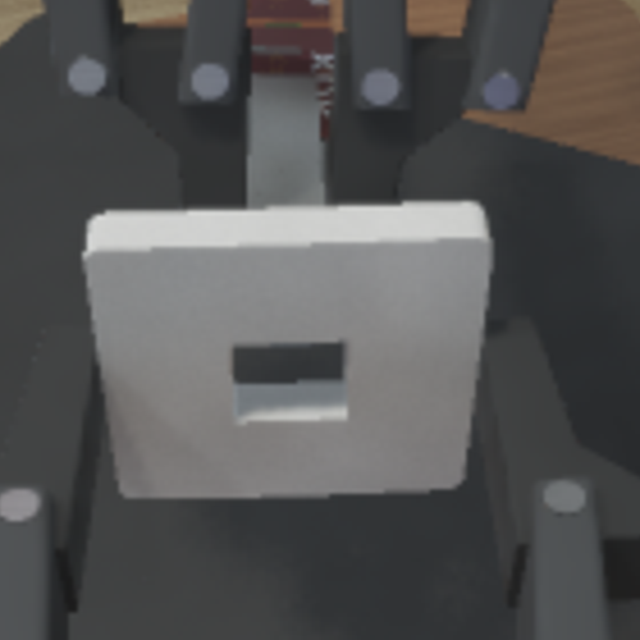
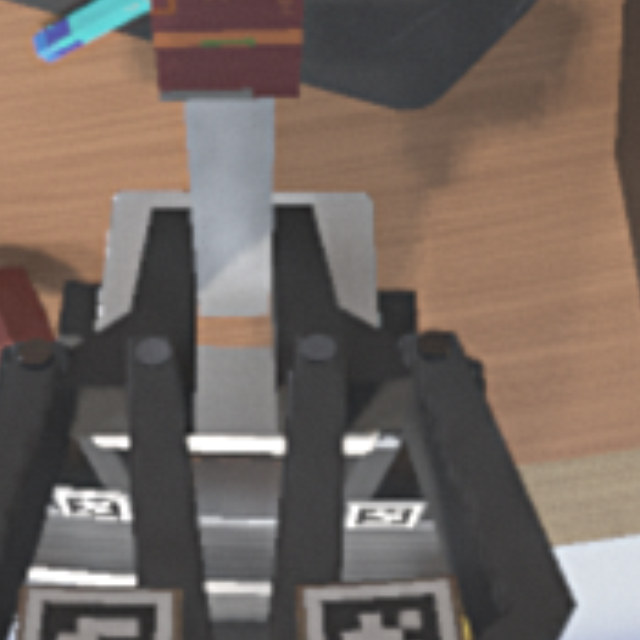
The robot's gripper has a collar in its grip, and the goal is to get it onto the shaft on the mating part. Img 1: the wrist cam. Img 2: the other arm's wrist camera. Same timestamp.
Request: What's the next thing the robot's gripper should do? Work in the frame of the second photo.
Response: Swing the collar's back end 5° towards the camera, pivoting on its leading end. Turn it 4° clockwise, as seen from its back end. Then push it straight on.

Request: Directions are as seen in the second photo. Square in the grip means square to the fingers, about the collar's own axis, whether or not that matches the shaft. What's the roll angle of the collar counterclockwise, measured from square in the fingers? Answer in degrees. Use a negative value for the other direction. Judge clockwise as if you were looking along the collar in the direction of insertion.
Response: 0

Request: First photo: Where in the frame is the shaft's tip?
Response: (284, 325)

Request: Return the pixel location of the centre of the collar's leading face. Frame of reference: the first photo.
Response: (288, 345)

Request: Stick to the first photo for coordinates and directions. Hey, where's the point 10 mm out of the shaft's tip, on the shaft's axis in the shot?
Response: (284, 378)

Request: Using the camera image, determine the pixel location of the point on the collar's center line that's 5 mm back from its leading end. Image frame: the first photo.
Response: (290, 374)

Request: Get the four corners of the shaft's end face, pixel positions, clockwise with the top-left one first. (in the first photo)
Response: (258, 304), (312, 306), (309, 346), (256, 344)

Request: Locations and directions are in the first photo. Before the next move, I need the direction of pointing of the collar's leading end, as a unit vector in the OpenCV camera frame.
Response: [0.00, -0.58, 0.82]

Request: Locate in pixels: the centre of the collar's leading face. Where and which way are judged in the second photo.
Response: (237, 308)

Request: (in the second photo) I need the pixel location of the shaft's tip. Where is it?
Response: (233, 293)

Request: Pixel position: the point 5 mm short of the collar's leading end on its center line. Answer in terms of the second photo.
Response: (238, 320)

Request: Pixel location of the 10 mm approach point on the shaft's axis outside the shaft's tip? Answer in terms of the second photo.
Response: (234, 323)

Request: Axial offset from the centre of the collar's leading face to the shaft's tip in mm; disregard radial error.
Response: 4 mm

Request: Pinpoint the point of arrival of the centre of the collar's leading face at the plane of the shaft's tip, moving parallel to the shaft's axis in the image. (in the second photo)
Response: (237, 295)

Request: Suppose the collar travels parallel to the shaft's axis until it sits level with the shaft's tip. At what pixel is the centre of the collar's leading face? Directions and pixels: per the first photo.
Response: (288, 323)
